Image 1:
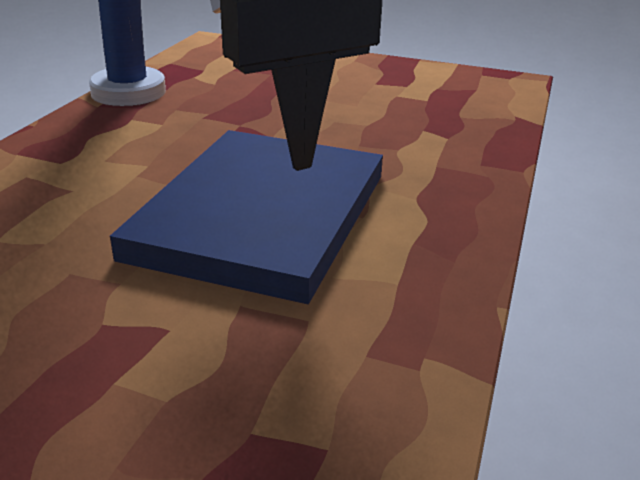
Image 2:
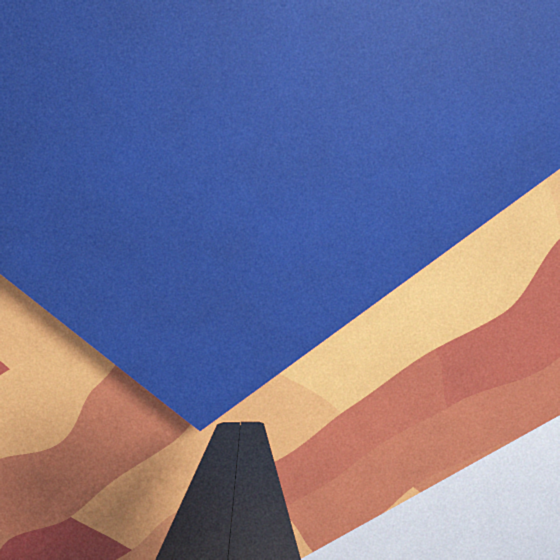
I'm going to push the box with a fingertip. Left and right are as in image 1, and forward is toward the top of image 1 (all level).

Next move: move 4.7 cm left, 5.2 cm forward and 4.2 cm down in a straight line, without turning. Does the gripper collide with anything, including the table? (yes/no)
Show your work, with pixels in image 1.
Path of the gripper's tip: [302, 168] to [247, 185]
Height above the table: 8.0 cm to 3.7 cm
Nothing is in the way.
Answer: no
